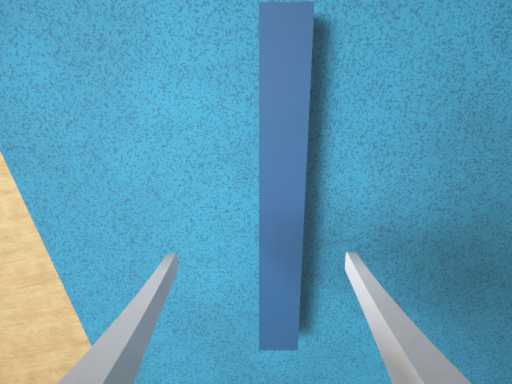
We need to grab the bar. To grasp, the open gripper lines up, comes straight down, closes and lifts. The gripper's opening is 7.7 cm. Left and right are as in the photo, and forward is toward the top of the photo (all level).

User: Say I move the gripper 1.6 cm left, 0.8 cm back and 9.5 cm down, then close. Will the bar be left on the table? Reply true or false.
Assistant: true

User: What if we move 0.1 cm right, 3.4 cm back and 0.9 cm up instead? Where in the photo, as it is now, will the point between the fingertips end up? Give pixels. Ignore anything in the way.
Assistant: (262, 334)

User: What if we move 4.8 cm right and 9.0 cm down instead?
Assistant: (327, 195)
